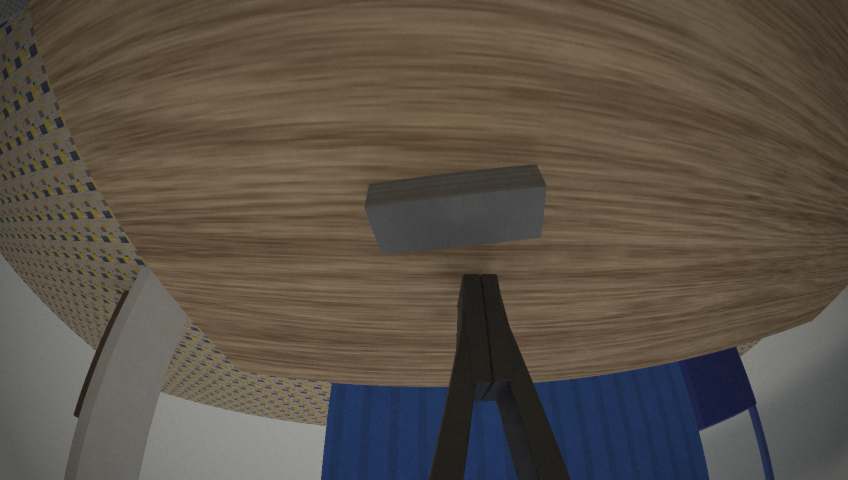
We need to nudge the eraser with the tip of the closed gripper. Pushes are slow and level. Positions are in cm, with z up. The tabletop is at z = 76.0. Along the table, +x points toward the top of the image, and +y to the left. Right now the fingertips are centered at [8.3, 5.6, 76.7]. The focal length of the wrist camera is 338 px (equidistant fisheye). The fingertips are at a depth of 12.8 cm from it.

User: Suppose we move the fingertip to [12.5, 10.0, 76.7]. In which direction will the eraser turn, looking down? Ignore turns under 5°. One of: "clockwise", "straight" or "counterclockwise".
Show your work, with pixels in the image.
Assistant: The push goes from [476, 290] to [342, 205].
In the image, it goes mostly left.
The center of mass is at [457, 210].
The push's line passes below the center of mass.
Pushing left, below the center of mass, turns it clockwise.
Answer: clockwise
